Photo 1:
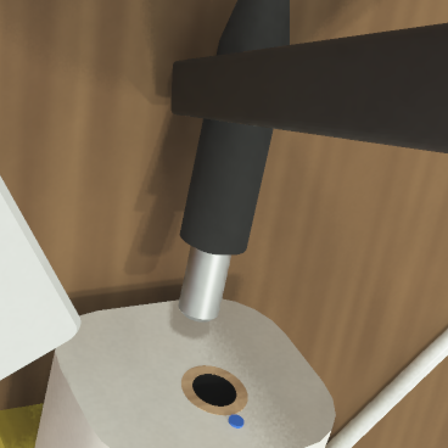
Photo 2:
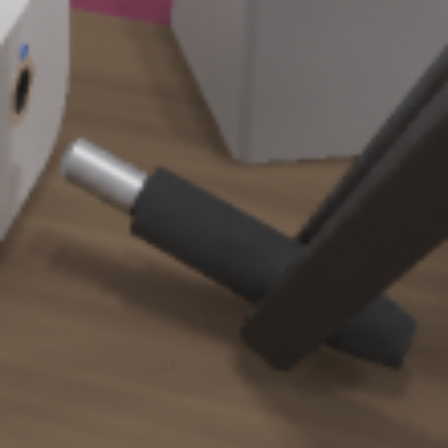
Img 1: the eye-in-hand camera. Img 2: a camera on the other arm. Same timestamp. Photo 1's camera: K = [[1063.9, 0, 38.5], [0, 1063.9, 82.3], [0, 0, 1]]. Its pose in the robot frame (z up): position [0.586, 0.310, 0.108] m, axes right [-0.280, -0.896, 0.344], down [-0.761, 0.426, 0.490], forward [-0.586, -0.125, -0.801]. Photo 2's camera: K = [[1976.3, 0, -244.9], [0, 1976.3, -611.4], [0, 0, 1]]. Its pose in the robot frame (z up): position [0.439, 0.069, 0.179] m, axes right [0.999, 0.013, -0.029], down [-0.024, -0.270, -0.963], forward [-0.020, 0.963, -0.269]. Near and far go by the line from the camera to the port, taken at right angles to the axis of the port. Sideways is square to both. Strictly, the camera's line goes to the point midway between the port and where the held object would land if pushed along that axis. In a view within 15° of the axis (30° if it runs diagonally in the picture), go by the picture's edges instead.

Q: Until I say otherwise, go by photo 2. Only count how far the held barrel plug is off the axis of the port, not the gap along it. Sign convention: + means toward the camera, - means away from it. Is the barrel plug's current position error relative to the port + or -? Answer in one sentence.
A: The error is -.
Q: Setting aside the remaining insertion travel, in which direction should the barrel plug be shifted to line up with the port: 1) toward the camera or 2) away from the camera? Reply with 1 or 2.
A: 1
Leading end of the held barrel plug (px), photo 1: (197, 315)
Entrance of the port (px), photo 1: (214, 389)
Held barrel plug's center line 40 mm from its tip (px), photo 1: (258, 29)
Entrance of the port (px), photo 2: (21, 90)
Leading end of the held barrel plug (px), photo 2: (66, 155)
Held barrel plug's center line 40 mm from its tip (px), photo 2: (369, 325)
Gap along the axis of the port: 6.1 mm
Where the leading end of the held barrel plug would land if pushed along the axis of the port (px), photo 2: (21, 142)
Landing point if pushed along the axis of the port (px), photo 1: (187, 349)
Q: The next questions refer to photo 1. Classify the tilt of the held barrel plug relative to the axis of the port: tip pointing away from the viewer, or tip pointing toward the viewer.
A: Toward
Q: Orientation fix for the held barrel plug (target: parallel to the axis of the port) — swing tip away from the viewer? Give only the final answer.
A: Yes
